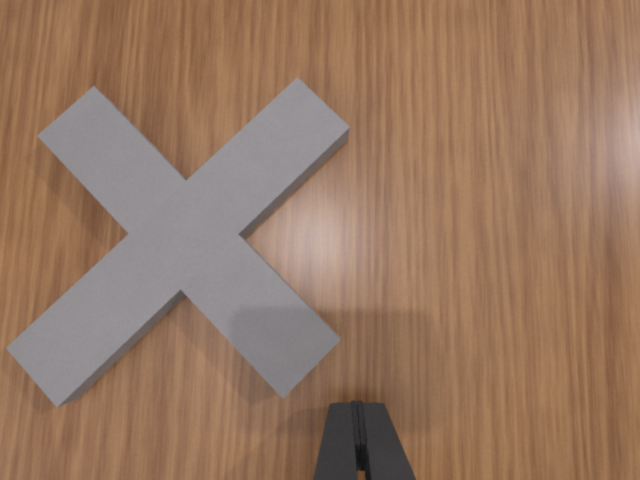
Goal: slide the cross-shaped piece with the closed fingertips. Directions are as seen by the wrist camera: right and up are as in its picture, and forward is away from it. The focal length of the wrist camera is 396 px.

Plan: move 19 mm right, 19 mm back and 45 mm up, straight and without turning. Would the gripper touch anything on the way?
No

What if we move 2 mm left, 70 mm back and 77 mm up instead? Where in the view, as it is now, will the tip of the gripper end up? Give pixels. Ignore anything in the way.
[383, 106]

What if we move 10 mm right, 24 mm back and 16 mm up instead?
[400, 393]

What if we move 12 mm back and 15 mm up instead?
[359, 379]
